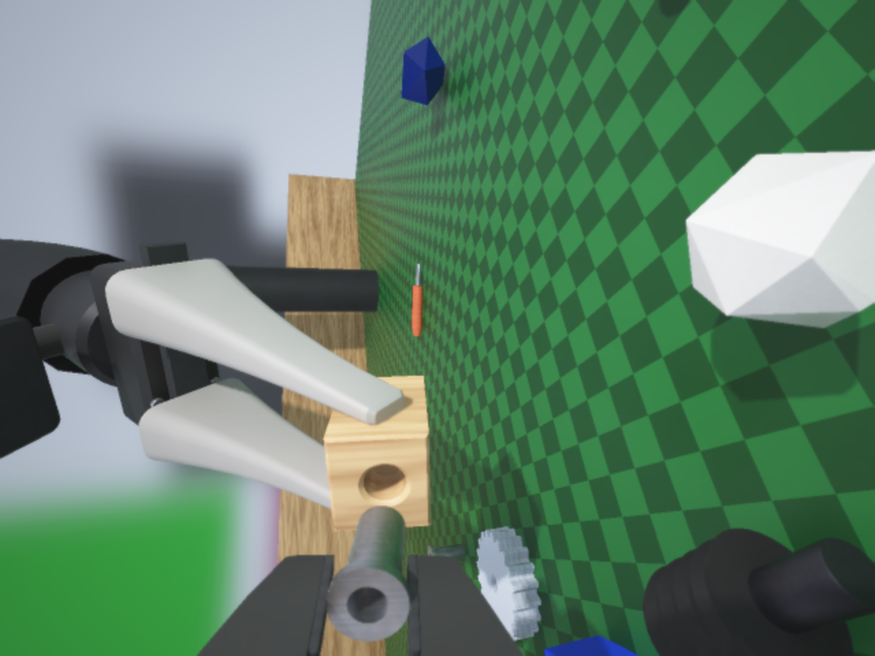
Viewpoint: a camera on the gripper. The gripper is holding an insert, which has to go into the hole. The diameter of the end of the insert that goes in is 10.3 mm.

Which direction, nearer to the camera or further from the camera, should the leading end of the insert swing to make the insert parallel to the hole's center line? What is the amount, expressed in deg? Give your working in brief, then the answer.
If it were straight, the insert would be seen about 43° from end-on
It's seen about 35° from end-on
Its tail end leans 43 - 35 = 8° nearer to the camera, so its leading end points further from the camera
Answer: 8° nearer
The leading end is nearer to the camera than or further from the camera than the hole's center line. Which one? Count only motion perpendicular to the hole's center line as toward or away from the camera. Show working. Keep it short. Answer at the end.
Leading end at [381, 527], hole at [384, 485]
Gap along the axis ≈ 14.5 mm
Pushed straight in, it lands at [384, 482]
Its miss has a component of 2.8 px nearer to the camera
Scale that way ≈ 3.39 px/mm
Offset = 2.8 / 3.39 = 0.8 mm
Answer: Nearer
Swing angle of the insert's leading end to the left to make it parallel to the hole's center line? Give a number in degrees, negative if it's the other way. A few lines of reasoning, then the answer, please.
Leading end at [381, 527]
20 mm back along its center line: [368, 603]
If it were straight, that would be at [375, 617]
The difference has a component of 8.0 px to the left
At about 6.0 px/mm, that's 8.0 / 6.0 = 1.3 mm
Its tail end leans asin(1.3 / 20) = 4° that way, so its leading end points to the right
Answer: 4
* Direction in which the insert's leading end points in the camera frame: [-0.02, -0.16, 0.99]
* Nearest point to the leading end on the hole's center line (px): [381, 530]
